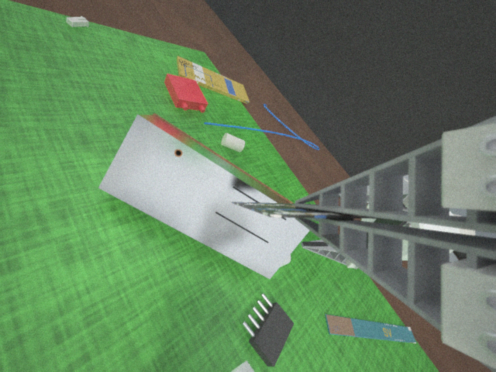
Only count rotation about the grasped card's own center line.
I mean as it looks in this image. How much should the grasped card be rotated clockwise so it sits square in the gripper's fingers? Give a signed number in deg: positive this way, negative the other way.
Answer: 0
